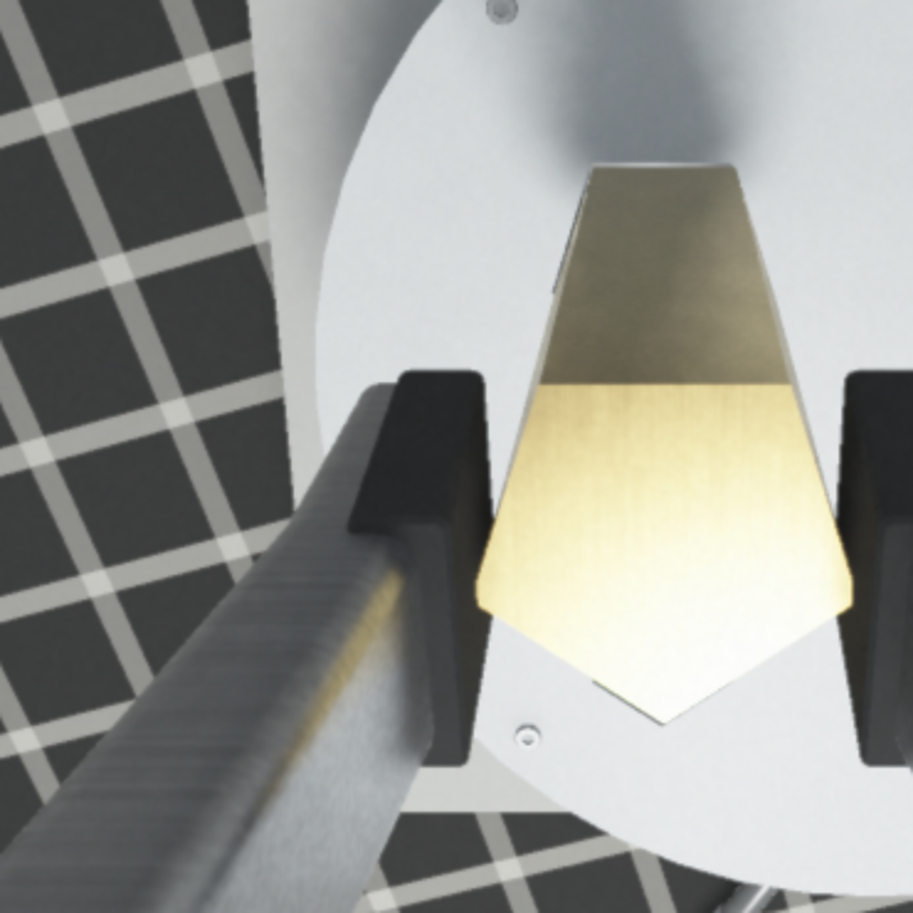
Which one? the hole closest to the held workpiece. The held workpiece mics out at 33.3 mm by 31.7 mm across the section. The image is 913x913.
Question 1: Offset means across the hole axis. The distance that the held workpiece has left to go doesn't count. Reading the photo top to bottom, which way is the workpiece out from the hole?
Toward the top
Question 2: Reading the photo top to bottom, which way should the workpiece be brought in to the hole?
Toward the bottom
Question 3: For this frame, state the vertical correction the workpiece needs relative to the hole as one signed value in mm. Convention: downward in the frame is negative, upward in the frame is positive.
-5.1 mm
